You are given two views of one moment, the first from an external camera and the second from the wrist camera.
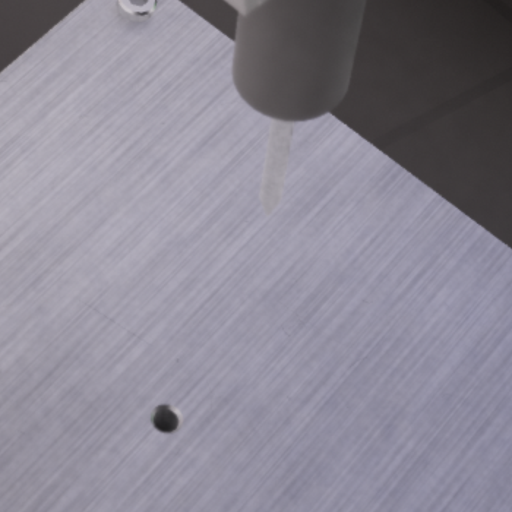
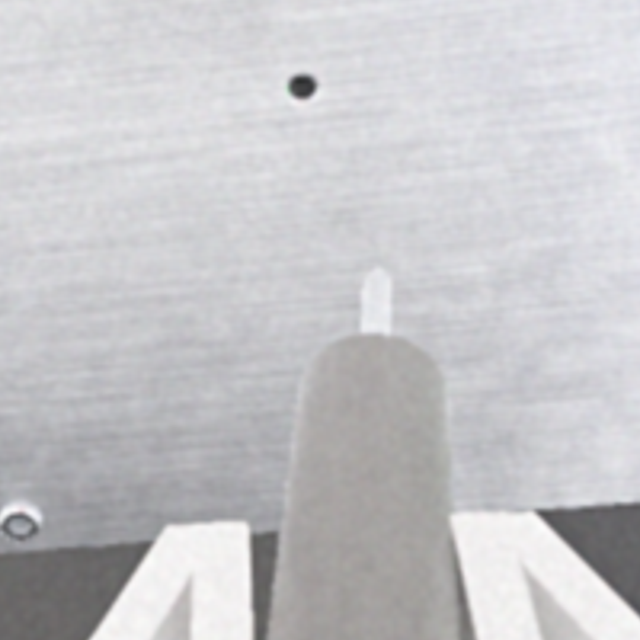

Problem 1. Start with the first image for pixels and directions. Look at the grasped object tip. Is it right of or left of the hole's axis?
right
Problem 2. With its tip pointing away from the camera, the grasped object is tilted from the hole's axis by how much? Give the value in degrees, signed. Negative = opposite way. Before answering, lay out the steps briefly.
Tip at (267, 214)
30 mm back along its center line: (297, 33)
If it were straight, that would be at (345, 34)
The difference has a component of 15.7 px toward the camera
At about 8.48 px/mm, that's 15.7 / 8.48 = 1.9 mm
Its tail end leans asin(1.9 / 30) = 4° that way, so its tip points away from the camera
=> +4
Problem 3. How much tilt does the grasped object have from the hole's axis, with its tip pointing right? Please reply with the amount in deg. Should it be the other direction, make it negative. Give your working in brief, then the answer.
Tip at (267, 214)
30 mm back along its center line: (297, 33)
If it were straight, that would be at (345, 34)
The difference has a component of 44.4 px left
At about 11.19 px/mm, that's 44.4 / 11.19 = 4.0 mm
Its tail end leans asin(4.0 / 30) = 8° that way, so its tip points right
=> +8
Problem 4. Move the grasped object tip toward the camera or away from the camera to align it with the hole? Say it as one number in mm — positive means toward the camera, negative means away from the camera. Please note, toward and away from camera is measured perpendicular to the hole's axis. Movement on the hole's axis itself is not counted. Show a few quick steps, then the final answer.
The first image: tip at (267, 214), hole at (166, 419)
The second image: tip at (378, 268), hole at (302, 89)
Let g be the gap along the axis, d the offset away from the first image's camera, and s the offset to the right in the first image
s ≈ 1.5 mm
In the first image it looks 23.2 mm out along the axis: 0.49 g + 0.87 d - 0.01 s = 23.2
In the second image it looks 4.4 mm across the axis (right is positive): 0.96 d + 0.27 s = 4.4
Solving: g = 40.0 mm, d = 4.2 mm
=> +4.2
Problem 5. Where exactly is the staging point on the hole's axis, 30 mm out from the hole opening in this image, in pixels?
(220, 290)
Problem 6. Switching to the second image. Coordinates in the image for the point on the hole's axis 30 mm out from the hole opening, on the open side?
(319, 219)
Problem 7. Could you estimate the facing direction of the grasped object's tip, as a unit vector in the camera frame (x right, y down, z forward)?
[0.16, -0.40, 0.90]
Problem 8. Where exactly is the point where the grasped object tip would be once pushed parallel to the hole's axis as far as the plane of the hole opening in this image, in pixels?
(344, 86)
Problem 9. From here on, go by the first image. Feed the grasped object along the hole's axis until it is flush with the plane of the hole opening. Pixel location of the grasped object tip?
(189, 395)
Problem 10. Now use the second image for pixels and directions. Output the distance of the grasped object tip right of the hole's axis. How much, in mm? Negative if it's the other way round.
+4.4
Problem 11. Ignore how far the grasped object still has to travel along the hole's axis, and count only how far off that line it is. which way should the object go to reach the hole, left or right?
left
